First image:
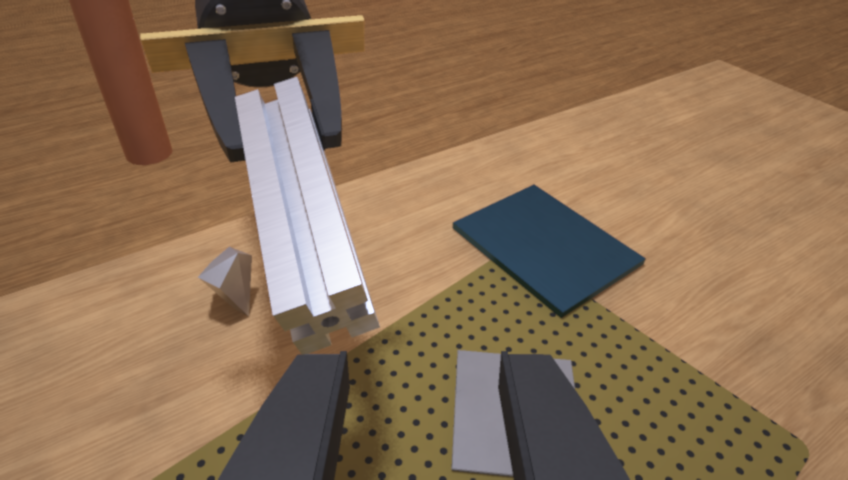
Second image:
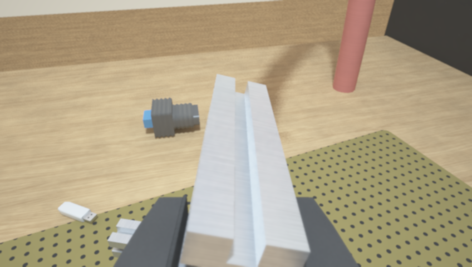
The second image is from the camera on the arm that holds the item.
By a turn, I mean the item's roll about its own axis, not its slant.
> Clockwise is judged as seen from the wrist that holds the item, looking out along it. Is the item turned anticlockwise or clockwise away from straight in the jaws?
clockwise
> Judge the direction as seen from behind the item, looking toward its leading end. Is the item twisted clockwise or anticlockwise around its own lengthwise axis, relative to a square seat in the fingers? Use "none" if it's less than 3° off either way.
clockwise
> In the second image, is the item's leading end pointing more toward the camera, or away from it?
away
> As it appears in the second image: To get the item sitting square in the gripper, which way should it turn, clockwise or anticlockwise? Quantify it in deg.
13° anticlockwise
